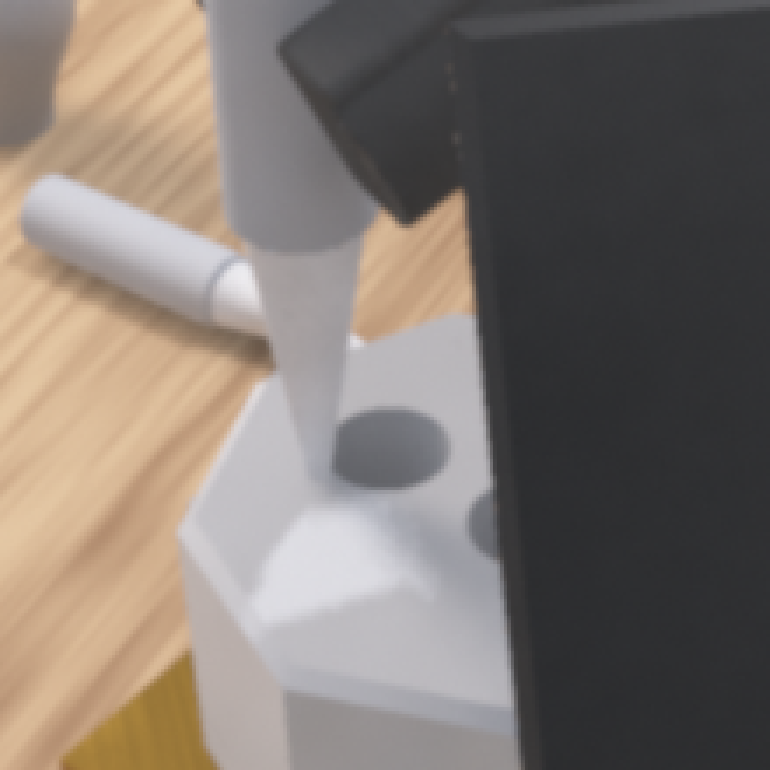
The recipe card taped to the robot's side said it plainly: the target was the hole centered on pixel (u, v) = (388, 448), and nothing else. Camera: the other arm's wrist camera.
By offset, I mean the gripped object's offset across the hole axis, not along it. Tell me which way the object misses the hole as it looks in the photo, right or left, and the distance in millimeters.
Left, 6.8 millimeters
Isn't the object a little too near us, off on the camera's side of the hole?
Yes
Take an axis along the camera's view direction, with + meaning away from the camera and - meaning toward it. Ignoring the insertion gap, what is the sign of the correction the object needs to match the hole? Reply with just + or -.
+
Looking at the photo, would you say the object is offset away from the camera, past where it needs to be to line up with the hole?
No
